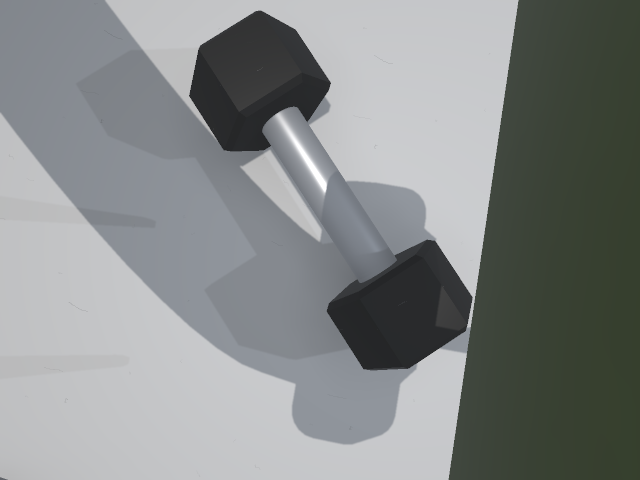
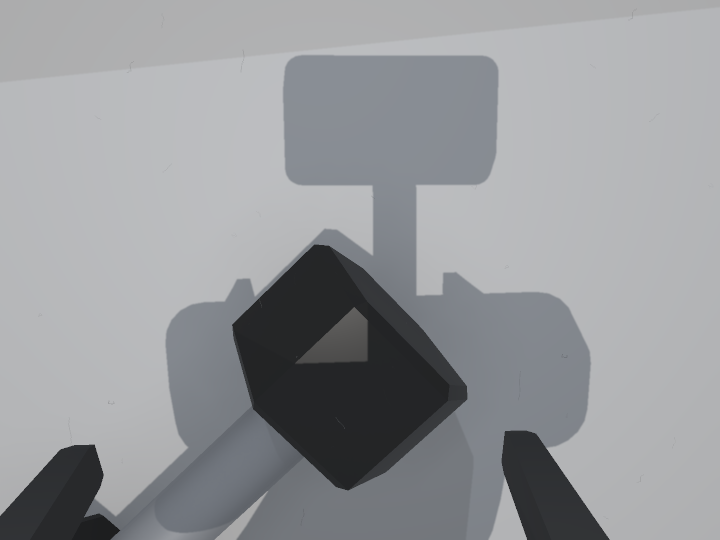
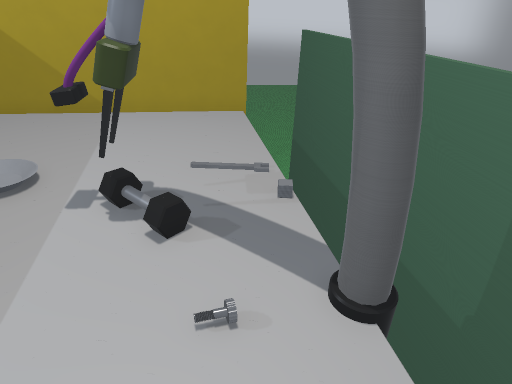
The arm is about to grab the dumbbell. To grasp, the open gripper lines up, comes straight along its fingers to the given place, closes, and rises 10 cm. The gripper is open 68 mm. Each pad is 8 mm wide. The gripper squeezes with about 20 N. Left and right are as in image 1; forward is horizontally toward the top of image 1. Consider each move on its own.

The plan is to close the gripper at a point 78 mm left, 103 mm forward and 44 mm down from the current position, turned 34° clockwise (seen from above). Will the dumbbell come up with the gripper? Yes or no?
No

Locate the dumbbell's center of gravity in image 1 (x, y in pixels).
(328, 195)

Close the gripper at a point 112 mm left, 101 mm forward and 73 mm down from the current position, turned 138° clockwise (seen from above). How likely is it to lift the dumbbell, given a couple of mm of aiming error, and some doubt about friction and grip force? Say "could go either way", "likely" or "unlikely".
could go either way
